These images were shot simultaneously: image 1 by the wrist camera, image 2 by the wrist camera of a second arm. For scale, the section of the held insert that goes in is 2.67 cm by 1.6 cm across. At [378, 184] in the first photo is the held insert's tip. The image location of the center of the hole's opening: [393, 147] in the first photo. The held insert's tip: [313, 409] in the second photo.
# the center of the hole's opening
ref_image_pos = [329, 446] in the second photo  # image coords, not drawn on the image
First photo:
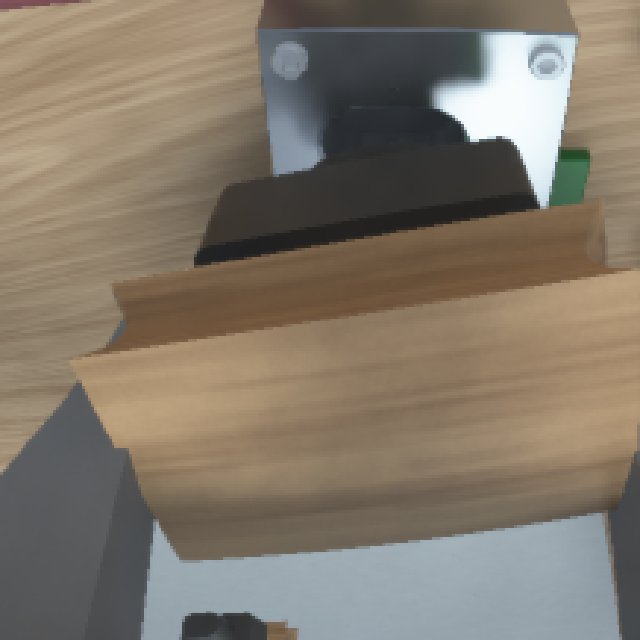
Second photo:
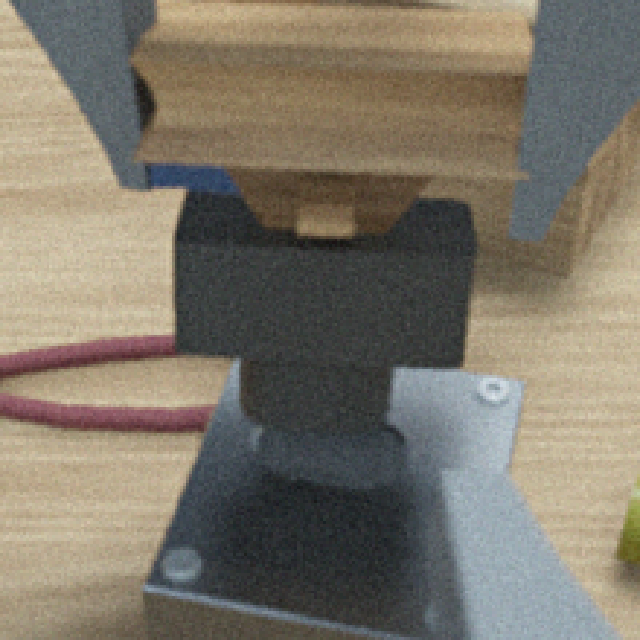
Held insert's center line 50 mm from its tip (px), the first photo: [374, 358]
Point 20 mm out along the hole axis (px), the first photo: [394, 219]
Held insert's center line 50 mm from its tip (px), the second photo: [330, 134]
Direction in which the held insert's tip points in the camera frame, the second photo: [-0.01, 0.84, 0.54]
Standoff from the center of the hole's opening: 10 mm
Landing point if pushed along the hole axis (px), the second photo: [313, 447]
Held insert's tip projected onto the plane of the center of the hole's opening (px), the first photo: [378, 151]
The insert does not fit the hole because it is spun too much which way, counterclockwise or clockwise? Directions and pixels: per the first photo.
counterclockwise
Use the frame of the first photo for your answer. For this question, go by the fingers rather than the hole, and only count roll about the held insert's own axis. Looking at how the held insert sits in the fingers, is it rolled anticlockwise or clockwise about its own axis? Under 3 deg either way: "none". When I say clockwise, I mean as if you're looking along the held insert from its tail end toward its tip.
Anticlockwise
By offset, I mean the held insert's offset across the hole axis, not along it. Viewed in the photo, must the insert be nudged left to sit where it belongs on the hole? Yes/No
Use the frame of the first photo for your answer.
No
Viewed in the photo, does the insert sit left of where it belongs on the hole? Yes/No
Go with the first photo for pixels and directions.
Yes
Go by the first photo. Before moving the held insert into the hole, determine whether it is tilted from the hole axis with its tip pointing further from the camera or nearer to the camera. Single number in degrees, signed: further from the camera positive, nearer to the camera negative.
15
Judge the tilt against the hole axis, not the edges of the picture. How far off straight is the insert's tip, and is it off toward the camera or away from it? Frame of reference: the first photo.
15°, away from the camera
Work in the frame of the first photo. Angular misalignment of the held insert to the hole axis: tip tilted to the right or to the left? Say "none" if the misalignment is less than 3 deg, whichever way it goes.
none
